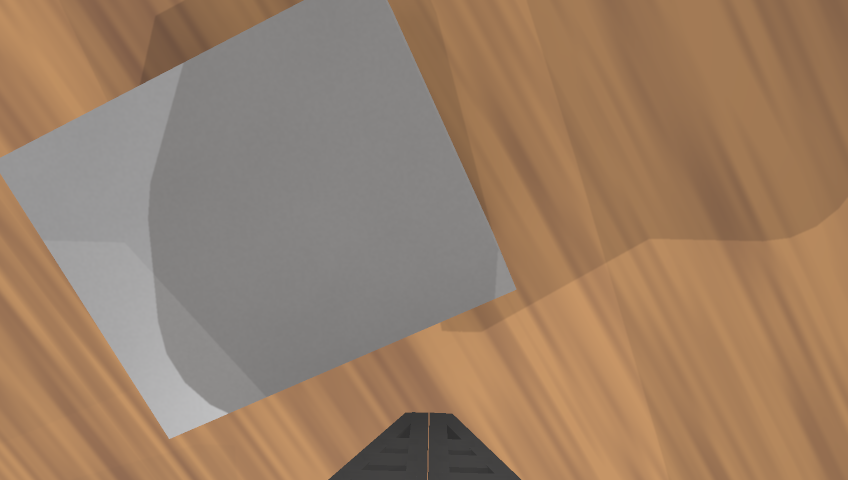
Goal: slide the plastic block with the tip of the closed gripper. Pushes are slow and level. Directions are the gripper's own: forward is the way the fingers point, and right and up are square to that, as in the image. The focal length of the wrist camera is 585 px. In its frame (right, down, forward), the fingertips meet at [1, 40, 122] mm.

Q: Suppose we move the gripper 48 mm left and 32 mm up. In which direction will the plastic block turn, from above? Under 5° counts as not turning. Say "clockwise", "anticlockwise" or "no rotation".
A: clockwise

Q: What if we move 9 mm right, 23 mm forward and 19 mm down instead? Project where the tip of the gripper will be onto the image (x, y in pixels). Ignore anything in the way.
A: [463, 449]

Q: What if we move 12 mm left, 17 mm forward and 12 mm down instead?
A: [379, 437]
